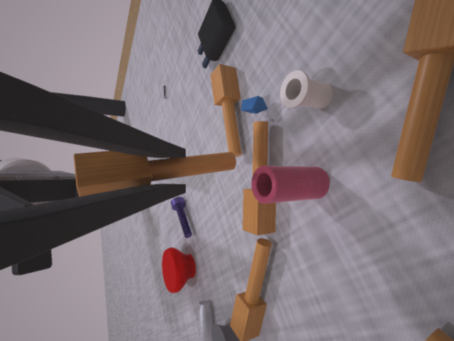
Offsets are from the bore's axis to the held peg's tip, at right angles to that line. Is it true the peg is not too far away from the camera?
No
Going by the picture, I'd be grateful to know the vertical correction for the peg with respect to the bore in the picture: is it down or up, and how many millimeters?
Down, 14 mm
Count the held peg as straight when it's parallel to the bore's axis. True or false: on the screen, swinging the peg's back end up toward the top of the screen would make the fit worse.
False
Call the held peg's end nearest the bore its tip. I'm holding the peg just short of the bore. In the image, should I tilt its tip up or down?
Down
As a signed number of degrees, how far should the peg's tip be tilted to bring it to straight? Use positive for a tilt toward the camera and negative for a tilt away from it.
-5°
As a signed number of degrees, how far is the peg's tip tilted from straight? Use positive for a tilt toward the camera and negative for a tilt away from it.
+5°
